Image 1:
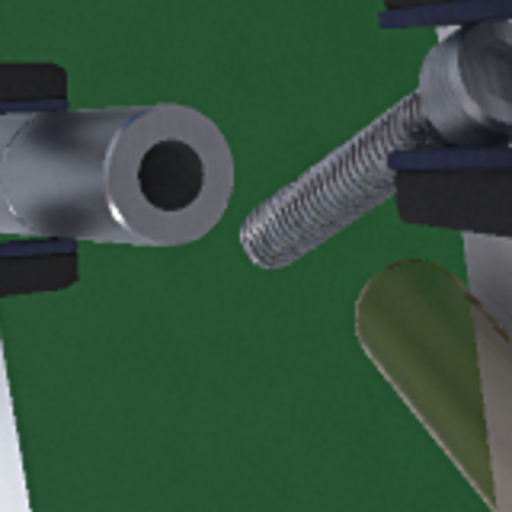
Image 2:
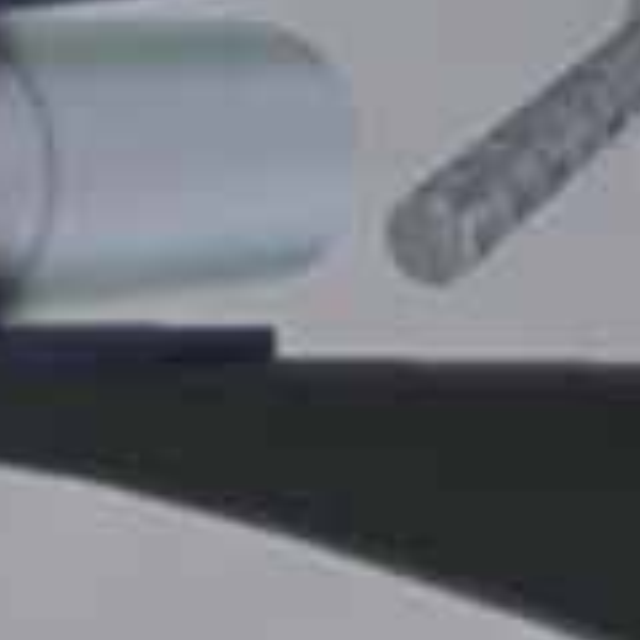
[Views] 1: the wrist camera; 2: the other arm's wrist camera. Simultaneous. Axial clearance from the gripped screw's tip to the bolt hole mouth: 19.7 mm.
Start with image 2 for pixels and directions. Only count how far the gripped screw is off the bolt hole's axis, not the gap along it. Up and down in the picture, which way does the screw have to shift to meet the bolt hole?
Up
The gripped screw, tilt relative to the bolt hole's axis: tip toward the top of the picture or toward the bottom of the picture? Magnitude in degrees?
down, 18.4 degrees
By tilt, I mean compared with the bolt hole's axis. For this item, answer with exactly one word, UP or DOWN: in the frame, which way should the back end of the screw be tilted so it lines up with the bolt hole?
DOWN
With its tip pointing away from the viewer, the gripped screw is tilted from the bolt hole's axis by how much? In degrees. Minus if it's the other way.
2.7
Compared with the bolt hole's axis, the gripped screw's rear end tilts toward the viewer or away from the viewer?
toward
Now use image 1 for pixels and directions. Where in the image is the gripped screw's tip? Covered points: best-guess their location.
[268, 239]
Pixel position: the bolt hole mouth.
[171, 175]
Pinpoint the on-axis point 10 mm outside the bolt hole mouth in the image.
[216, 175]
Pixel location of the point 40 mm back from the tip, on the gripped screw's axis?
[482, 88]
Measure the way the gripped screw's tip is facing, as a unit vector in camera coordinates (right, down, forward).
[-0.49, 0.35, 0.80]
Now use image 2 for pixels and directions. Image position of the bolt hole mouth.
[245, 154]
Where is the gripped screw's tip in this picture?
[426, 243]
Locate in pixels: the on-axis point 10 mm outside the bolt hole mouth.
[339, 148]
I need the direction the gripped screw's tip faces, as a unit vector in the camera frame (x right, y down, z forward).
[-0.56, 0.35, -0.75]
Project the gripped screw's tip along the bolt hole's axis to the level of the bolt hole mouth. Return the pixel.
[251, 263]
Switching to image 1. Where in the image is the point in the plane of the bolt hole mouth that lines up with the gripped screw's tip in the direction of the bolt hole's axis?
[175, 232]
